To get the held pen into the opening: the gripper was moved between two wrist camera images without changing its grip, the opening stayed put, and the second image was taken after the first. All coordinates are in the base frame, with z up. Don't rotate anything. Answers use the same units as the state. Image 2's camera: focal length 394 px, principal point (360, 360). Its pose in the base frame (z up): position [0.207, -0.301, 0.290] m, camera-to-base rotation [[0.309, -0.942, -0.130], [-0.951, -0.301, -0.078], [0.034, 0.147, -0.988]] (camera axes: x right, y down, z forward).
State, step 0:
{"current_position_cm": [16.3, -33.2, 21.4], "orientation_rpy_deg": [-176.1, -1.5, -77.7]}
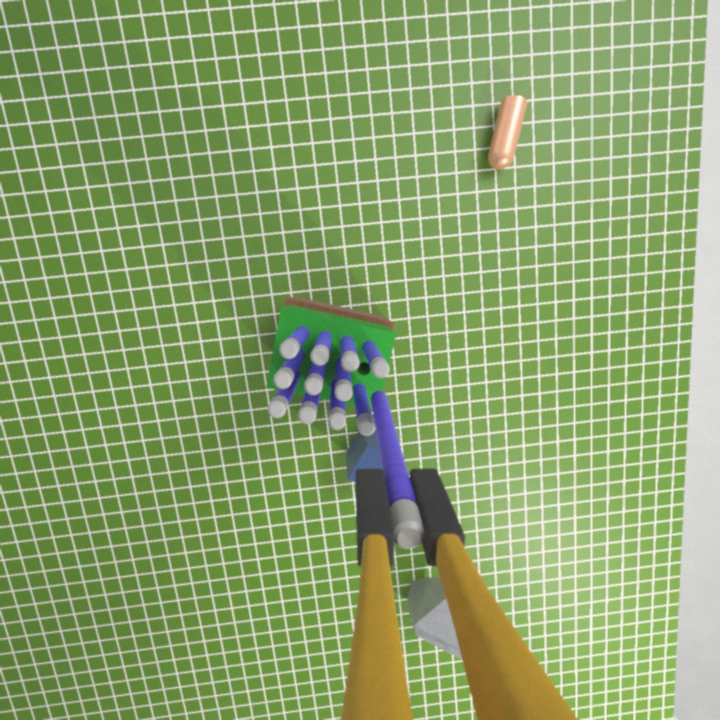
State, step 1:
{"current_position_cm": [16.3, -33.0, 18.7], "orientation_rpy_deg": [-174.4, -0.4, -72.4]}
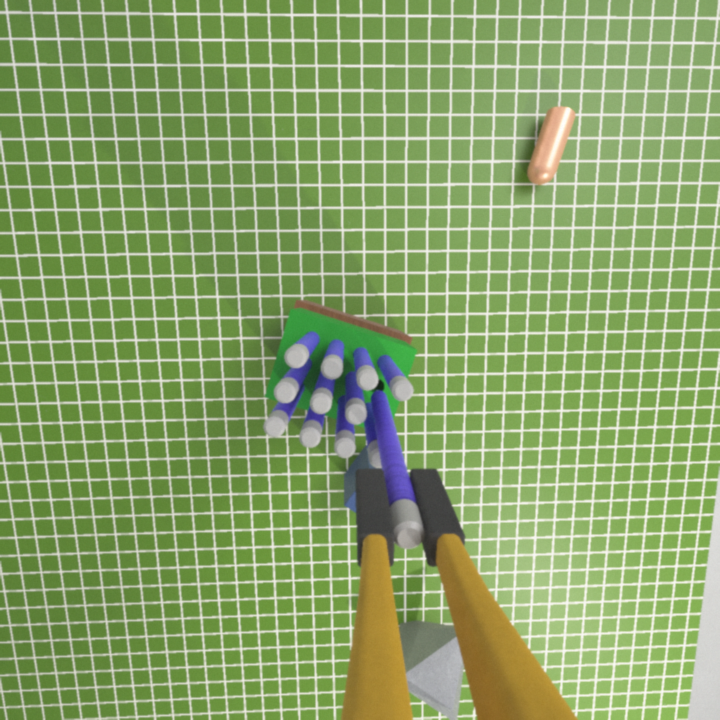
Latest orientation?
[-174.4, -0.4, -72.4]
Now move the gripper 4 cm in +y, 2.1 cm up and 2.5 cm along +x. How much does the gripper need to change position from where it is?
[2.5, 4.0, 2.1]
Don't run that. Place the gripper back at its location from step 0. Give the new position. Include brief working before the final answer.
Now at [16.3, -33.0, 18.7]
Move by [0.0, -0.2, 2.7]
x: 16.3 + 0.0 = 16.3
y: -33.0 - 0.2 = -33.2
z: 18.7 + 2.7 = 21.4
Final answer: [16.3, -33.2, 21.4]
